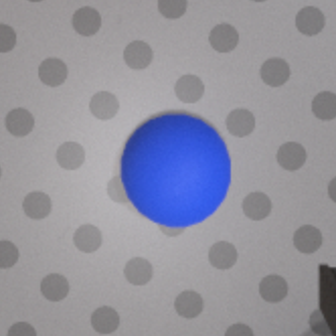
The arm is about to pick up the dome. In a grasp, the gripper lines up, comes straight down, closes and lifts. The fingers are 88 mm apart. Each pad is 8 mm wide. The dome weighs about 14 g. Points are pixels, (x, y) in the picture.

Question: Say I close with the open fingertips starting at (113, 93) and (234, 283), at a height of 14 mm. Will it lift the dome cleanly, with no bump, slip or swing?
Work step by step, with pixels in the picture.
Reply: Way in: clear.
The fingers overlap it by 8 mm from their tips.
They meet a corner or a slope.
That's too steep for friction to hold.
Answer: No.
